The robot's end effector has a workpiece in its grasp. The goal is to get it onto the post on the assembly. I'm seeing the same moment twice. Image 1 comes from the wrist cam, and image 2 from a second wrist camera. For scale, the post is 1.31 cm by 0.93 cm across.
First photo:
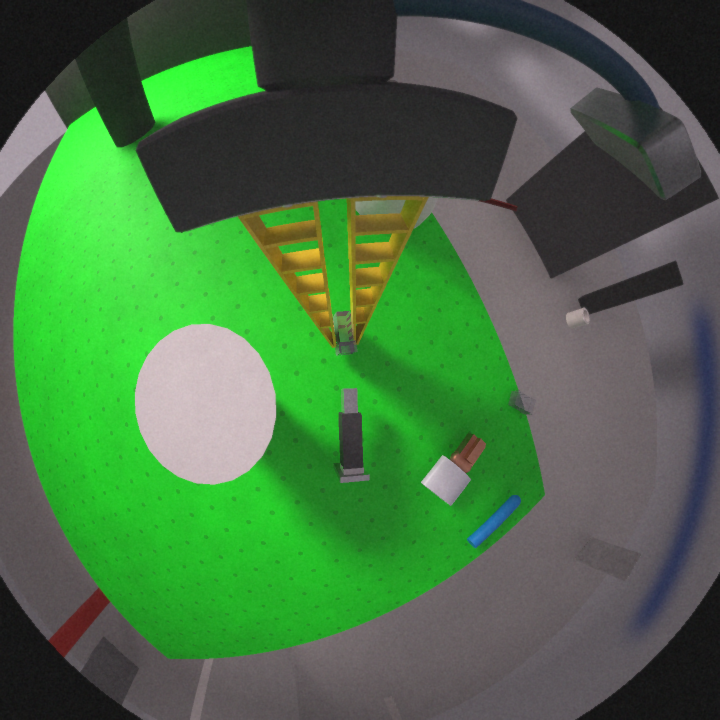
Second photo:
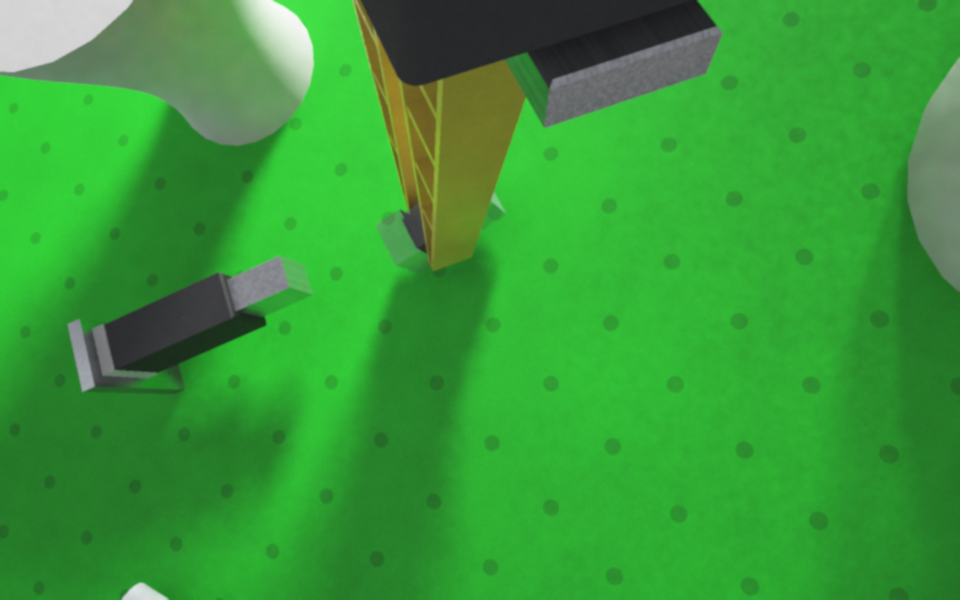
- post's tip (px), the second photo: (296, 275)
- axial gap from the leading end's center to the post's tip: 26.2 mm
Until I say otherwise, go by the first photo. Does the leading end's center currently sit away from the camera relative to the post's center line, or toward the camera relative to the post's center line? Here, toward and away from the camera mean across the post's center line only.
away
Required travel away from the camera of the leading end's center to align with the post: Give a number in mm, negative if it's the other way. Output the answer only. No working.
-10.8
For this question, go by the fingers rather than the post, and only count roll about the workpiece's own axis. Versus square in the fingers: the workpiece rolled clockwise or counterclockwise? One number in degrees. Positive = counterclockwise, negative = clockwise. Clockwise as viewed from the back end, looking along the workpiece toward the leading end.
11
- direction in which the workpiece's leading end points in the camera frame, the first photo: [0.14, 0.99, -0.03]
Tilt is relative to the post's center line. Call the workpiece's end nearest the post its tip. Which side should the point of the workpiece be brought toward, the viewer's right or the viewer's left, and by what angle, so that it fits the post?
The viewer's left, 6°
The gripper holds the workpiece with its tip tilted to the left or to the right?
The tip is tilted to the right.
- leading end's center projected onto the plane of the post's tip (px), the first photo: (347, 388)
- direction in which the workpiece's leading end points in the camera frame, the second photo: [-0.85, 0.49, 0.20]
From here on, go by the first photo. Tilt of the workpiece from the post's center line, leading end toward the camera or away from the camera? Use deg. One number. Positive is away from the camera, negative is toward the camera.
4
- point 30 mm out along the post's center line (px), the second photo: (394, 232)
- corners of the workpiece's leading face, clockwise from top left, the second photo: (374, 223), (398, 235), (418, 274), (395, 266)
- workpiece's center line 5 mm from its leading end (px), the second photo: (411, 240)
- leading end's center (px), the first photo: (346, 353)
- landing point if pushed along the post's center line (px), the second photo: (316, 285)
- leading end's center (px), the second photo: (397, 249)
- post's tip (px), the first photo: (348, 388)
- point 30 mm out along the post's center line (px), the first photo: (347, 346)
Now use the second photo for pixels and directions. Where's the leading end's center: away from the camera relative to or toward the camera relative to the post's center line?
away
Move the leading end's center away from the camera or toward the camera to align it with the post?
toward
